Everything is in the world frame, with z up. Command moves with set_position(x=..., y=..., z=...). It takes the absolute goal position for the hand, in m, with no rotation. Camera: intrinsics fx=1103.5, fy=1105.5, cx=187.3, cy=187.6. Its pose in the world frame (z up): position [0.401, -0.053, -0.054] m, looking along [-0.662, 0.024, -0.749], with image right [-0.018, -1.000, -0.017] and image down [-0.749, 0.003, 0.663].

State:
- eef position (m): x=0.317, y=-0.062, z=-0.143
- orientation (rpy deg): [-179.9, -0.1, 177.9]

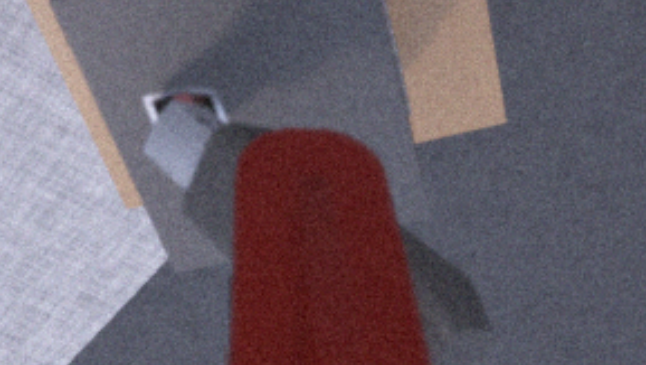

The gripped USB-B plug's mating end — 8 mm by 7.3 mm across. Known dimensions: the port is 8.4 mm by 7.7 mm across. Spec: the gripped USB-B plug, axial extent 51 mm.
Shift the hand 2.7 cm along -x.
set_position(x=0.290, y=-0.062, z=-0.143)
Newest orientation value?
[-179.9, -0.1, 177.9]
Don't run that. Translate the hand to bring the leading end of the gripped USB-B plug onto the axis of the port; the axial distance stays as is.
set_position(x=0.317, y=-0.063, z=-0.143)
